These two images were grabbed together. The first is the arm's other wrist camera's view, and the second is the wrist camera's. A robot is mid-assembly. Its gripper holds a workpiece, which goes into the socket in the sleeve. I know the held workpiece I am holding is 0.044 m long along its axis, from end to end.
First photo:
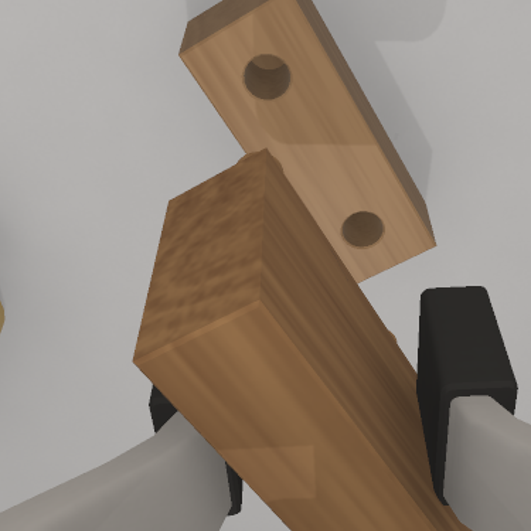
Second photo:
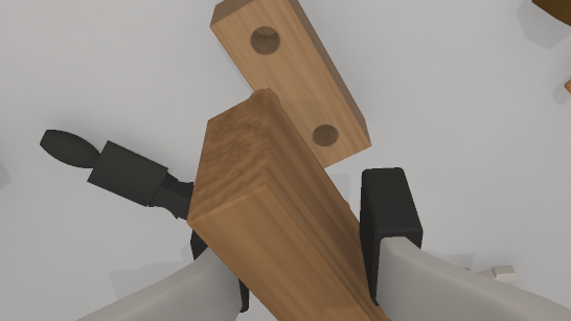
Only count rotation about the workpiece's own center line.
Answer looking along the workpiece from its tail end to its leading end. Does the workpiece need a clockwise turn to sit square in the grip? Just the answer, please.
yes
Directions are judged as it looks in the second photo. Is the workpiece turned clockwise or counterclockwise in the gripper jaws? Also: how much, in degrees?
counterclockwise, 27 deg
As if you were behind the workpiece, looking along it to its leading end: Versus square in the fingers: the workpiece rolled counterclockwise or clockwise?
counterclockwise
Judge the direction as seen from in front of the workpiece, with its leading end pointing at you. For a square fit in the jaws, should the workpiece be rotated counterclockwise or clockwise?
counterclockwise
